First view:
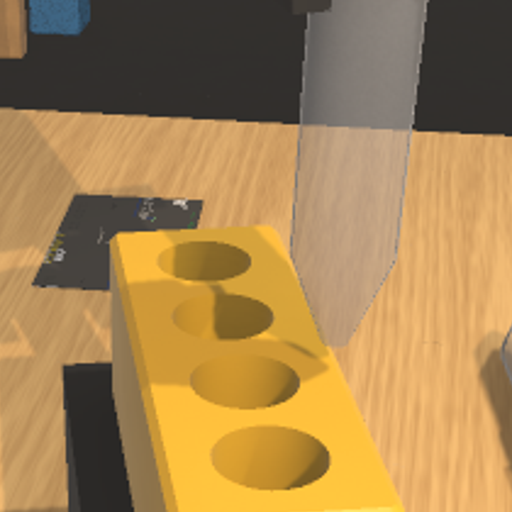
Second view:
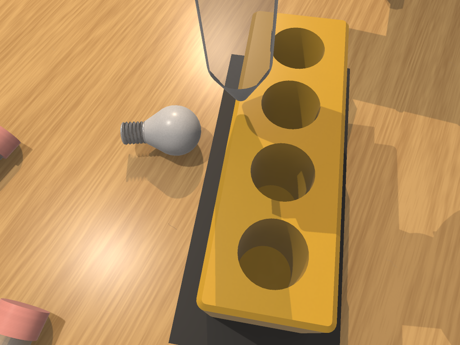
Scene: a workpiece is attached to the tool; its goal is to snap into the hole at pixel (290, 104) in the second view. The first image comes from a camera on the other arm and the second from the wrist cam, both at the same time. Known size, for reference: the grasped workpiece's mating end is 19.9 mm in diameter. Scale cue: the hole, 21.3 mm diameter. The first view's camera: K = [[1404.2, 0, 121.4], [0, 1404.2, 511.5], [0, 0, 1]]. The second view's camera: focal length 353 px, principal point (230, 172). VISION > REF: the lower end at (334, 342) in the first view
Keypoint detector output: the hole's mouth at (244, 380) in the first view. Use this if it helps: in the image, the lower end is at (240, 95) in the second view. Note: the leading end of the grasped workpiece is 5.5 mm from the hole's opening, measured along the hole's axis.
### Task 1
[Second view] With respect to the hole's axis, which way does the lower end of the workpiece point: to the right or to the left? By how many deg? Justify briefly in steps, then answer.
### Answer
Lower end at (240, 95)
30 mm back along its center line: (238, 31)
If it were straight, that would be at (242, 26)
The difference has a component of 3.6 px to the left
At about 3.7 px/mm, that's 3.6 / 3.7 = 1.0 mm
Its tail end leans asin(1.0 / 30) = 2° that way, so its lower end points to the right
Answer: 2° right
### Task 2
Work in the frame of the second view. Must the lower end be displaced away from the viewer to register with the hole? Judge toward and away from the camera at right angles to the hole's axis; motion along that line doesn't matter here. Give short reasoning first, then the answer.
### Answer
The second view: lower end at (240, 95), hole at (290, 104)
The first view: lower end at (334, 342), hole at (244, 380)
Let g be the gap along the axis, d the offset away from the second view's camera, and s the offset to the right in the second view
s ≈ -17.9 mm
In the second view it looks -0.6 mm out along the axis: 0.6 g + 0.8 d + 0.09 s = -0.6
In the first view it looks 8.0 mm out along the axis: 0.87 g - 0.49 d - 0.1 s = 8.0
Solving: g = 5.5 mm, d = -2.9 mm
Answer: yes
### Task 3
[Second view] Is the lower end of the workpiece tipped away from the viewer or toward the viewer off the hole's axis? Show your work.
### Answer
If it were straight, the workpiece would be seen about 37° from end-on
It's seen about 34° from end-on
Its tail end leans 37 - 34 = 3° toward the viewer, so its lower end points away from the viewer
Answer: away
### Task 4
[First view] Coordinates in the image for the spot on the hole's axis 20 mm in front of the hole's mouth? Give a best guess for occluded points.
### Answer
(248, 286)
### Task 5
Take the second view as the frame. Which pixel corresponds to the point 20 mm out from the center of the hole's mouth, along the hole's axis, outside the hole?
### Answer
(300, 65)
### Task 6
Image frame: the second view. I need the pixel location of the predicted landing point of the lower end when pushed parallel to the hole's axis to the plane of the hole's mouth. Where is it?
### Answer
(240, 104)
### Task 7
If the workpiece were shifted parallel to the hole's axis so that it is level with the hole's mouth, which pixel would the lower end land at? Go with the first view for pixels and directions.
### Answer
(332, 367)
